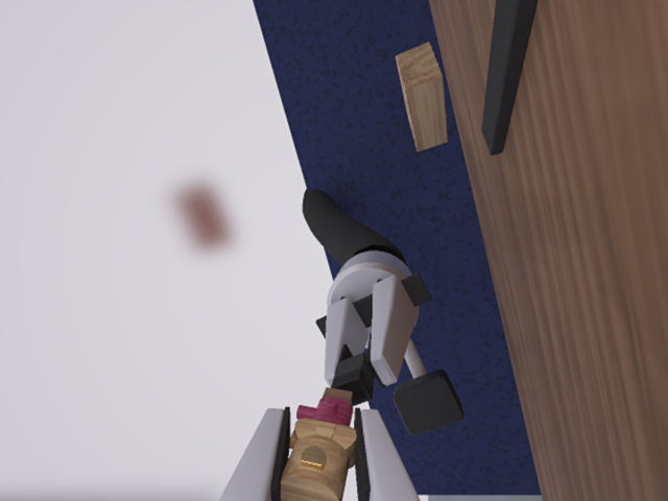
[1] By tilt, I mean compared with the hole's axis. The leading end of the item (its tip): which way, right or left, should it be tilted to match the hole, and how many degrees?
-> Left, 1.9°

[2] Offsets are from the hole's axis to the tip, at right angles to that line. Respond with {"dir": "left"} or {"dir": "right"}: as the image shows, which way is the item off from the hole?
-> {"dir": "left"}

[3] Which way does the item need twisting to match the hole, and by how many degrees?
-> Counterclockwise, 31.8°
